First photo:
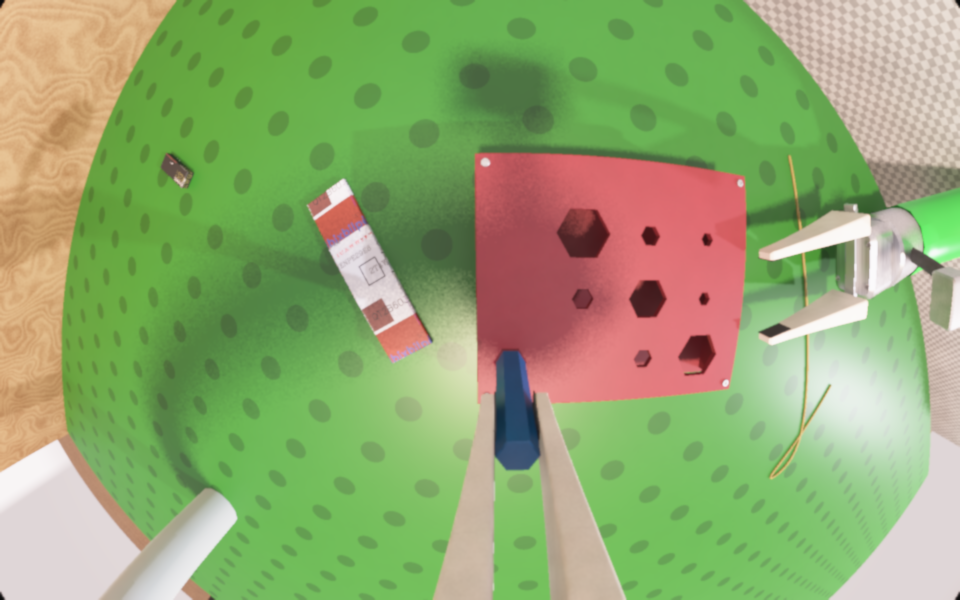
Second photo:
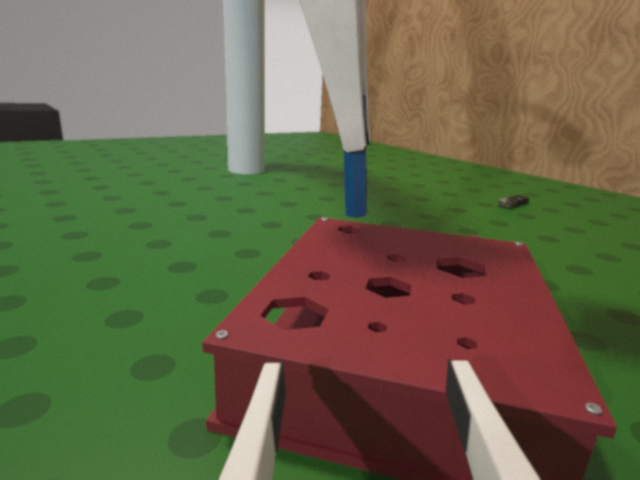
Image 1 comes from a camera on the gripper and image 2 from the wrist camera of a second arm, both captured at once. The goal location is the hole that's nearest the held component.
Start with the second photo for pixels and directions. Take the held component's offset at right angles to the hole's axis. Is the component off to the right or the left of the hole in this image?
The right
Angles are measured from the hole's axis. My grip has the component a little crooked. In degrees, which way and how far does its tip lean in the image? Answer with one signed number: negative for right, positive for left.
-6°
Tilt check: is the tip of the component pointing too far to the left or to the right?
right
